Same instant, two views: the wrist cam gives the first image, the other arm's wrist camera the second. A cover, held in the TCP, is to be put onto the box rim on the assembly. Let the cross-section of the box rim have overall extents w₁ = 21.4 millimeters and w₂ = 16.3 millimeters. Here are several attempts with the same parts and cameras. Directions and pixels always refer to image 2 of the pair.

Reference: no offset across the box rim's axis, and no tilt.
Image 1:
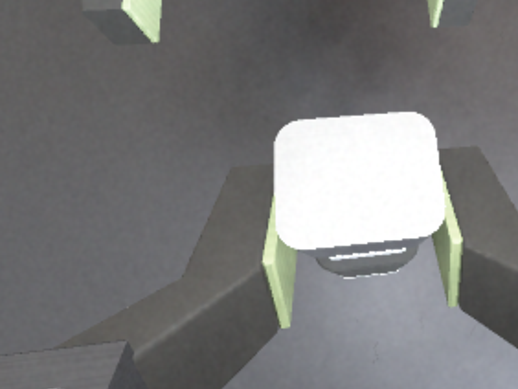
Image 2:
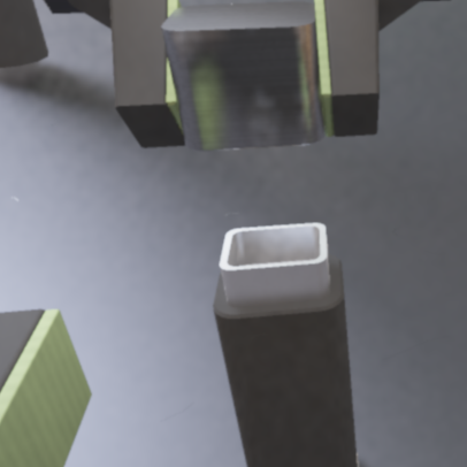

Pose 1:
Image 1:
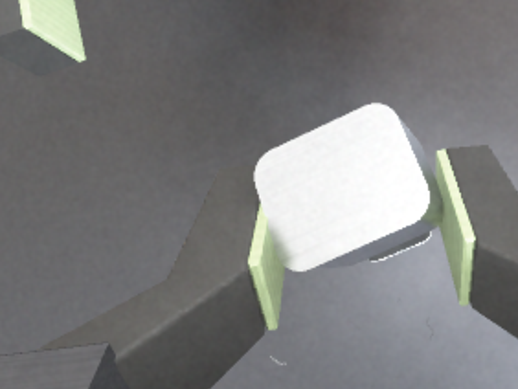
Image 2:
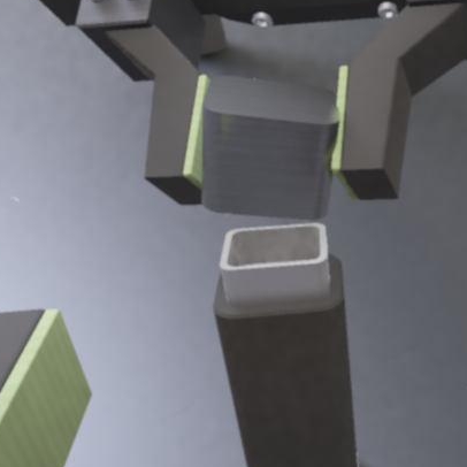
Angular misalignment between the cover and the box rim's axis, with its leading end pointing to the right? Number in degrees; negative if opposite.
-10

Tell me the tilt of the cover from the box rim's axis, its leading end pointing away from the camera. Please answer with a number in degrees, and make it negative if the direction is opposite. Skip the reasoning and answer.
3

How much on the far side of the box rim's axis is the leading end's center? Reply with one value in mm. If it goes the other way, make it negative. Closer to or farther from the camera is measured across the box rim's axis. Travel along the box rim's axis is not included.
4.6

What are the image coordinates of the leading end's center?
(267, 193)

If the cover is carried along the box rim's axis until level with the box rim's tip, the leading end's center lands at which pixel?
(273, 234)

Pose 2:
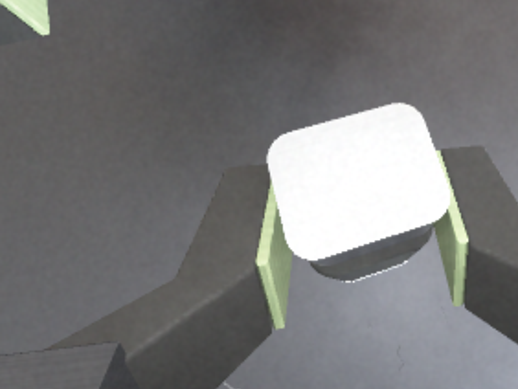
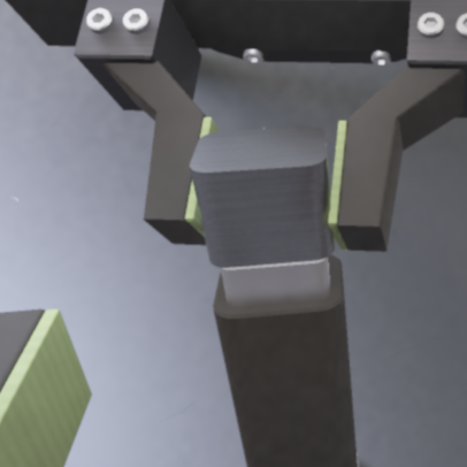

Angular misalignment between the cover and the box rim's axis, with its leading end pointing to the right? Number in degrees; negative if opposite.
0

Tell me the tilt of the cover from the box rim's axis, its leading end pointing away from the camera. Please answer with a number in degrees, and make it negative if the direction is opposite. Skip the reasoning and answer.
0

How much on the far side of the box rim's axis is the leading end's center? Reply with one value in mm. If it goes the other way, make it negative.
-0.4

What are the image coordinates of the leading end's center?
(274, 239)

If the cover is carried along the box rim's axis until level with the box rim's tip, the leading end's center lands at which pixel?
(275, 246)

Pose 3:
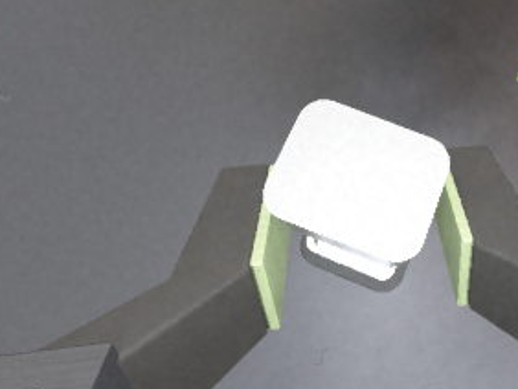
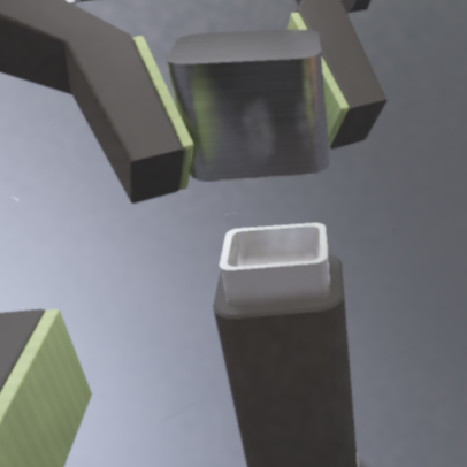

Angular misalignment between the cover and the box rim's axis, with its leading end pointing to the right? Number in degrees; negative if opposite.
0

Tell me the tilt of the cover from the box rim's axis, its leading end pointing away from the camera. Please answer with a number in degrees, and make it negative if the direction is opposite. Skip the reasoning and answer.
0

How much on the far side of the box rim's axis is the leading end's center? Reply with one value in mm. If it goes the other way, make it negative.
-3.4

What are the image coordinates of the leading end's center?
(262, 156)

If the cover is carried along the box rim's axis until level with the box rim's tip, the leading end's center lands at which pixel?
(276, 253)

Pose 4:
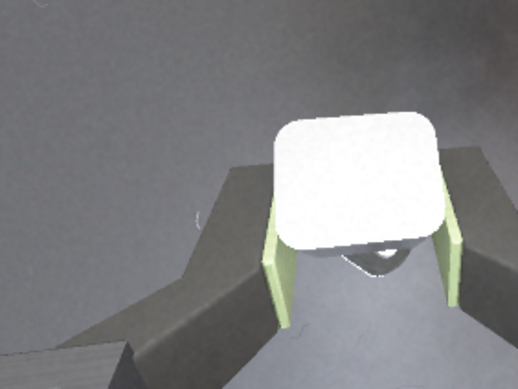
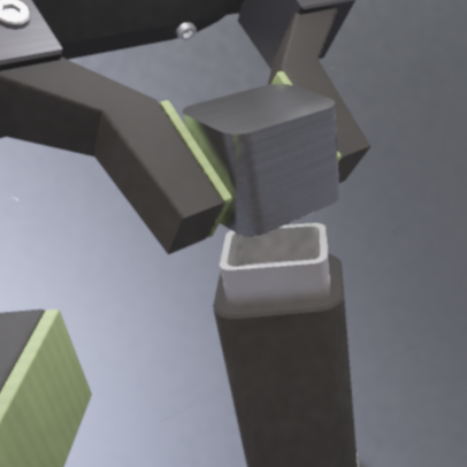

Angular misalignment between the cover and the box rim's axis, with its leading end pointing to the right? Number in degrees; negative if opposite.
-1

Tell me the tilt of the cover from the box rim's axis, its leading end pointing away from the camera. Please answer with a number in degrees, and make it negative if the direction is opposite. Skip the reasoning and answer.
0

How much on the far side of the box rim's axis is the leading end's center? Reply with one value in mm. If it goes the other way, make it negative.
2.5

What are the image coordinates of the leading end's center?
(271, 202)

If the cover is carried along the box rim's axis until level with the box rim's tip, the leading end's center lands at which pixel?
(276, 239)
